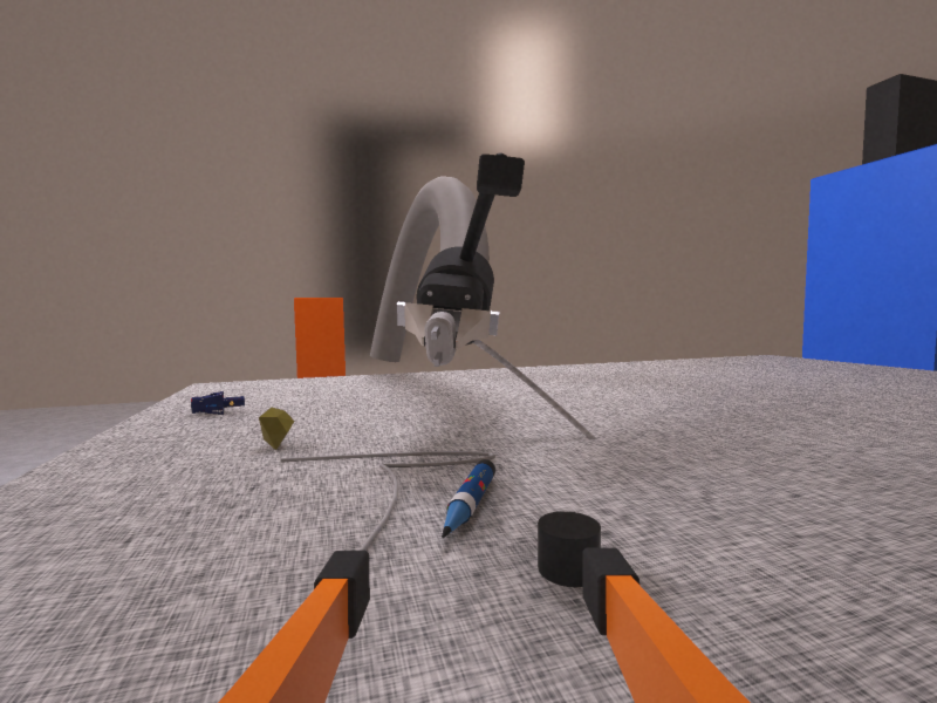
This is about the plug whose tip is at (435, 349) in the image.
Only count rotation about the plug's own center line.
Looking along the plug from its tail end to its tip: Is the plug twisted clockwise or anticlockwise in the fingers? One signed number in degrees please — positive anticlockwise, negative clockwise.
-9
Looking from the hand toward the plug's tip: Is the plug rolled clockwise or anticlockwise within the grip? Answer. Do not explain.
clockwise
